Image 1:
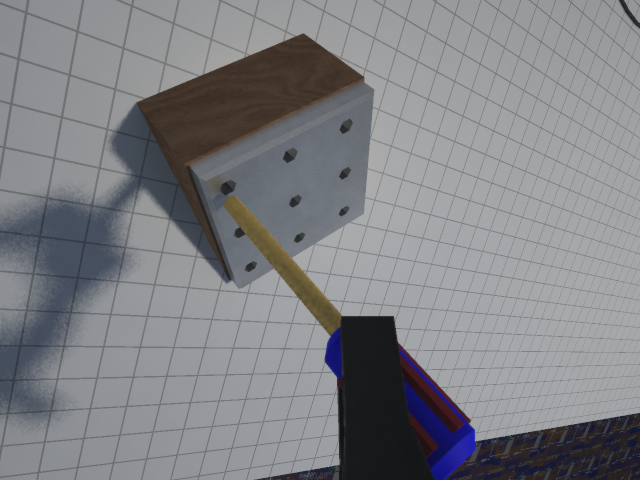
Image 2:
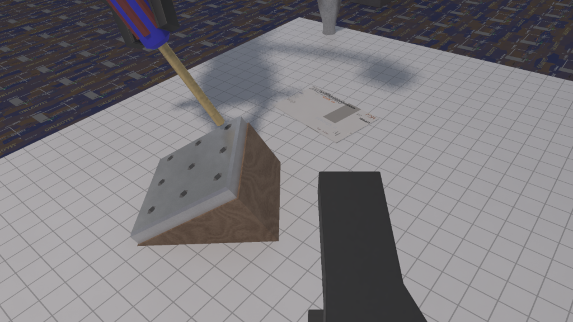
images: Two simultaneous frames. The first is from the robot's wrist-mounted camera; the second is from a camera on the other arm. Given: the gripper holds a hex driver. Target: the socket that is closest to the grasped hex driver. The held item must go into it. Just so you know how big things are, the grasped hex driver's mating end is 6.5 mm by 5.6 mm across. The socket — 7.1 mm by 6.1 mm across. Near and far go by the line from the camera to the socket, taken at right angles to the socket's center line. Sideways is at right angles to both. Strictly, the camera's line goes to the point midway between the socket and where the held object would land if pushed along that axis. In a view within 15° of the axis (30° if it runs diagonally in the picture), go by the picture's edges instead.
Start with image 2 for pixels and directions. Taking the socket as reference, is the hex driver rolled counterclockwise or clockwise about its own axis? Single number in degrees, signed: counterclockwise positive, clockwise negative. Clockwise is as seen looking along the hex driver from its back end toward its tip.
-5
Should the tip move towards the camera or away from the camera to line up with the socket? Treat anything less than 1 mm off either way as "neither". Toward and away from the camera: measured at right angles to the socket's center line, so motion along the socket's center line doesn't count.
Towards
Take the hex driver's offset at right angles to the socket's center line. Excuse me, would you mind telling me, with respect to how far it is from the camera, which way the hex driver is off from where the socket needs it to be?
Too far from the camera
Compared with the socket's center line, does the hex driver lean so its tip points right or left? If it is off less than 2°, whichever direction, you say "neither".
Left
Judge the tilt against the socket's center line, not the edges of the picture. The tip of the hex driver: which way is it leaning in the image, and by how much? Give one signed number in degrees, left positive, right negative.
3°
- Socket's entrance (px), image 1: (228,187)
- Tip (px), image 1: (230,201)
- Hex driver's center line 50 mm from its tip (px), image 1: (309,293)
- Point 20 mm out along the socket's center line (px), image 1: (256,221)
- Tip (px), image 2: (221,123)
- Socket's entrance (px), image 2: (227,127)
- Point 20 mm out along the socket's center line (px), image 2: (210,106)
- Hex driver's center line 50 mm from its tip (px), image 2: (177,66)
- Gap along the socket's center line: 3.9 mm
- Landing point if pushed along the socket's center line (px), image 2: (224,127)
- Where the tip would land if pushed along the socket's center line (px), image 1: (225,195)
